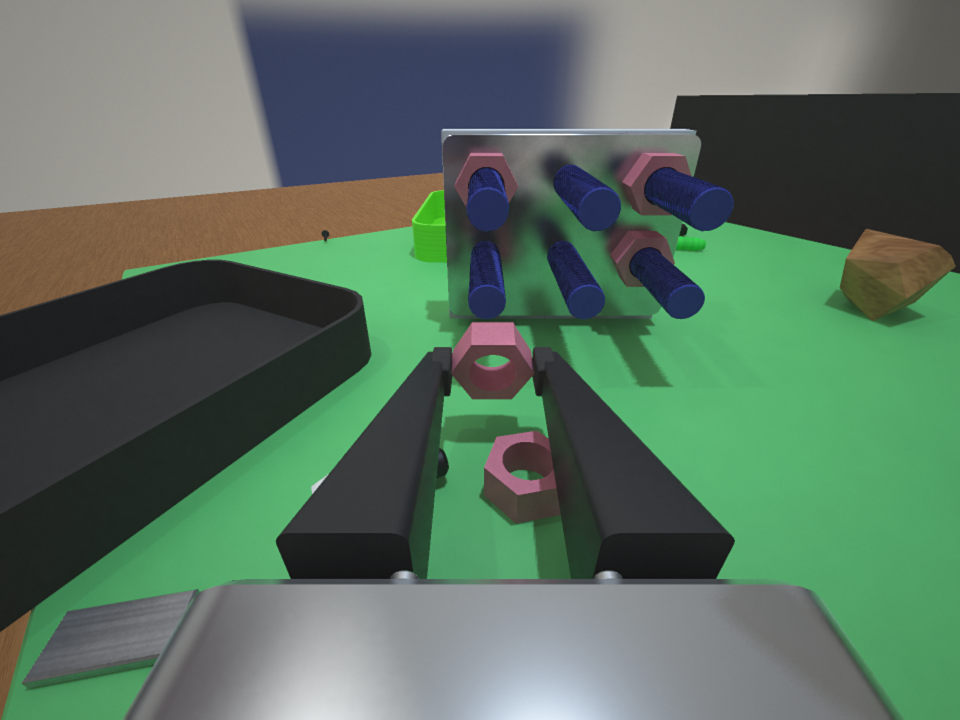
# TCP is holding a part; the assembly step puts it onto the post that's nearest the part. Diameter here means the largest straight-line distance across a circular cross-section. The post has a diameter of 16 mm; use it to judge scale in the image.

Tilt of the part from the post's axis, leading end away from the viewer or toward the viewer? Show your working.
If it were straight, the part would be seen about 31° from end-on
It's seen about 38° from end-on
Its back end leans 38 - 31 = 7° away from the viewer, so its leading end points toward the viewer
Final answer: toward
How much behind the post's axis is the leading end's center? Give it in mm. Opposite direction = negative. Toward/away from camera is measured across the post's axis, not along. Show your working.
Leading end at (491, 350), post at (487, 302)
Gap along the axis ≈ 20.5 mm
Pushed straight on, it lands at (490, 325)
Its miss has a component of 22.2 px away from the viewer
Scale that way ≈ 2.17 px/mm
Offset = 22.2 / 2.17 = 10.2 mm
Final answer: 10.2
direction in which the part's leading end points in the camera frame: [0.00, -0.62, 0.78]
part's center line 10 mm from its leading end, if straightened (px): (492, 364)
